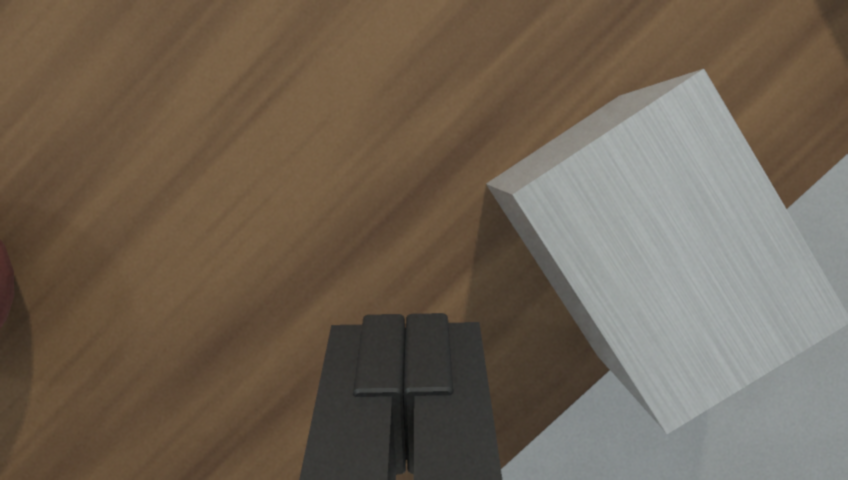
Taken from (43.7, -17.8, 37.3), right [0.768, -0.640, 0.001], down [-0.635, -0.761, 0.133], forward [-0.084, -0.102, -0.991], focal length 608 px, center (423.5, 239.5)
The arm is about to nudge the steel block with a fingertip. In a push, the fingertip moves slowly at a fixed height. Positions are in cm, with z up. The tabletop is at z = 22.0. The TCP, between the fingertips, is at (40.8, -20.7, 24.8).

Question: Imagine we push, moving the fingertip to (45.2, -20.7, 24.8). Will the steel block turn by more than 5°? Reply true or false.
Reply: true

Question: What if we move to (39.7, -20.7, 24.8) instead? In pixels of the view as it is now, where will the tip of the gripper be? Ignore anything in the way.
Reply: (367, 385)

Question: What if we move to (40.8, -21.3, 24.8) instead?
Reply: (422, 372)

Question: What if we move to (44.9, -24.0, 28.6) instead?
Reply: (748, 424)

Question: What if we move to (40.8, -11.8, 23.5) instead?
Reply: (145, 32)
